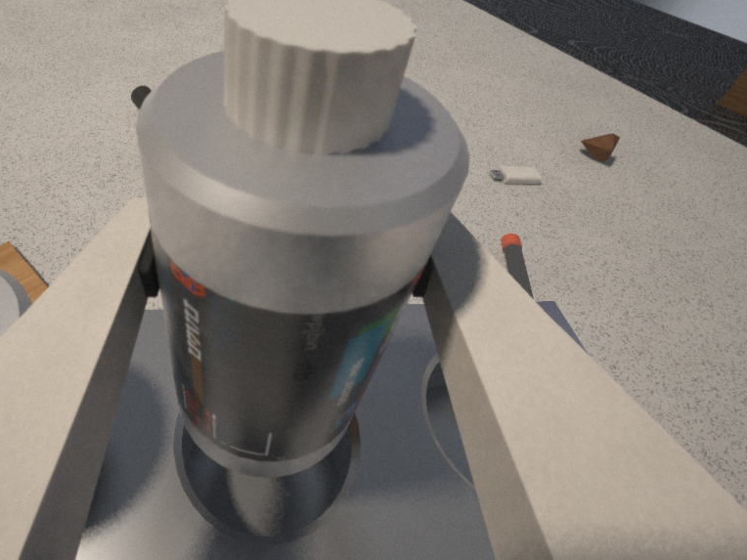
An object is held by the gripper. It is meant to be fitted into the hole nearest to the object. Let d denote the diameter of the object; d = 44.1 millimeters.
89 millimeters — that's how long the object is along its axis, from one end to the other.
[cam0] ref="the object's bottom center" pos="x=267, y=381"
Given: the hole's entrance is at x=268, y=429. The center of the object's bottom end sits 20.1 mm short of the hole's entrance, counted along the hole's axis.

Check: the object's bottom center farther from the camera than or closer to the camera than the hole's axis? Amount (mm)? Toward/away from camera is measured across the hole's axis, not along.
Farther, 4 mm
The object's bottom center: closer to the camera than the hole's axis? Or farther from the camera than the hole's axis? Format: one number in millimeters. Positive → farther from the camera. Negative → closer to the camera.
4
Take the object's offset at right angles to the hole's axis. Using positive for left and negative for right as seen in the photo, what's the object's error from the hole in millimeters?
+2 mm
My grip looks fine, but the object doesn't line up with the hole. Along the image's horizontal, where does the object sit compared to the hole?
To the left of it.
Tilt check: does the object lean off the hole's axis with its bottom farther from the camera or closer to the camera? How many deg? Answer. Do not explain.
Closer, 0.4 degrees
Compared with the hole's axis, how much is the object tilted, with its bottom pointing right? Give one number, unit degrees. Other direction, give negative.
-0.2
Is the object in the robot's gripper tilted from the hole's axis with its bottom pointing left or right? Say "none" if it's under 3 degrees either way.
none
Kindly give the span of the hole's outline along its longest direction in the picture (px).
182 px
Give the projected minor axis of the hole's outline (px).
171 px
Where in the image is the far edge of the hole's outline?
x=279, y=352
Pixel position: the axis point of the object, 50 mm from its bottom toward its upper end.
x=286, y=246
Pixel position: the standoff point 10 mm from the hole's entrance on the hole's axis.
x=271, y=414
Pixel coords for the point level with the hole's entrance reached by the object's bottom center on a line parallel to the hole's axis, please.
x=262, y=414
